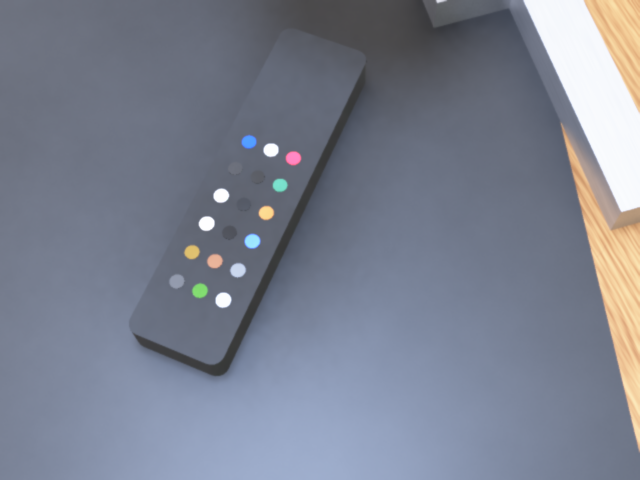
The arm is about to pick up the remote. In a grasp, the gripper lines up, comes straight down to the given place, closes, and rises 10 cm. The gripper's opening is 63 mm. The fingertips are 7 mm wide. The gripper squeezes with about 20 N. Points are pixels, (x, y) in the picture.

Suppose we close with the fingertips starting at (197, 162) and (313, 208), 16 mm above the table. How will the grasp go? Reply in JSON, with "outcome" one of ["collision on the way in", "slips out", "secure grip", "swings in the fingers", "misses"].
{"outcome": "secure grip"}
